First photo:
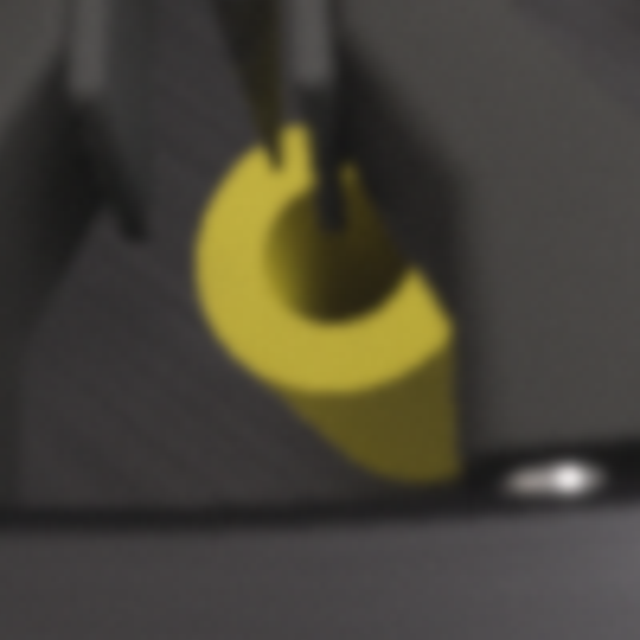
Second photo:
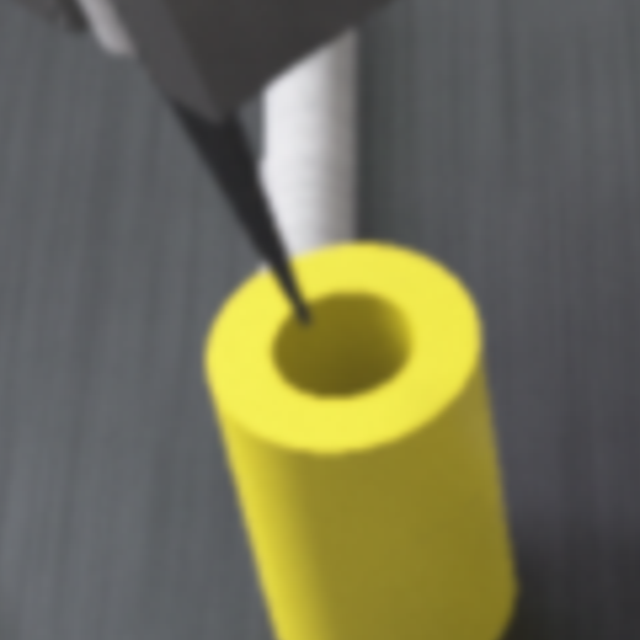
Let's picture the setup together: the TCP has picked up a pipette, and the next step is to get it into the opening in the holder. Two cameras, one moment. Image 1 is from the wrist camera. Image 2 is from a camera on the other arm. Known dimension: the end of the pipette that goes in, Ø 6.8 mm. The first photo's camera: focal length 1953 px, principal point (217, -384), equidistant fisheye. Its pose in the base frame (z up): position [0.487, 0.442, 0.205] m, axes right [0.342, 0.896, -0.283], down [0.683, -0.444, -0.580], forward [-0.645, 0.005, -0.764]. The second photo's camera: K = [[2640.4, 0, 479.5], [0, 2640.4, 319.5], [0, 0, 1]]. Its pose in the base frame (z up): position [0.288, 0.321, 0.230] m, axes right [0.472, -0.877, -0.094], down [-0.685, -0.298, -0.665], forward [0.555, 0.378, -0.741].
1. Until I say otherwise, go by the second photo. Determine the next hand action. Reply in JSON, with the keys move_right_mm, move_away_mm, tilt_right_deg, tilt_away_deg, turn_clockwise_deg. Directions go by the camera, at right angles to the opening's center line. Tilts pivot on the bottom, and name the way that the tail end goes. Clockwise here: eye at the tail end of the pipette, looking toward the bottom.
{"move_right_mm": 2.9, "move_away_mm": 5.2, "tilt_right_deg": 10, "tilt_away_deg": -6, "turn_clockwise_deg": 0}
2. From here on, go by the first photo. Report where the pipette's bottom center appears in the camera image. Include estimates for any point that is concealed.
(277, 164)
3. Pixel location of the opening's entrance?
(338, 251)
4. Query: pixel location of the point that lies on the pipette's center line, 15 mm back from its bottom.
(261, 81)
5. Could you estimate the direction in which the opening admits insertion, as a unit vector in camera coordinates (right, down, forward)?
[0.28, 0.58, 0.76]
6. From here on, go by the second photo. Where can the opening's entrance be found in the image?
(342, 344)
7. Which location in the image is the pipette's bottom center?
(306, 321)
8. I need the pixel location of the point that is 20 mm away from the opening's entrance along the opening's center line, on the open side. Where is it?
(313, 199)
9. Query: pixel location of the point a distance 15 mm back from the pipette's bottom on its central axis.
(251, 204)
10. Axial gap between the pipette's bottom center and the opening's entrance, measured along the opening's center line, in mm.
9.8 mm
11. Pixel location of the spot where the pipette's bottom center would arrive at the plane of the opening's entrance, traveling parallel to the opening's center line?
(320, 390)
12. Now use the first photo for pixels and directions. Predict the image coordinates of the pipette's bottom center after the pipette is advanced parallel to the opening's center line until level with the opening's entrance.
(304, 201)
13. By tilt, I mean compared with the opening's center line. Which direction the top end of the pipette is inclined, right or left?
It is inclined to the right.
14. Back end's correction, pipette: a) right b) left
b
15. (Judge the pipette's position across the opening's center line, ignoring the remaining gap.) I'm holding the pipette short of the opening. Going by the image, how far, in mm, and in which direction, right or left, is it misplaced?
3.0 mm, left
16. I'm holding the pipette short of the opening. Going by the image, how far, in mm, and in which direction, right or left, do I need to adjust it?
3.0 mm, right
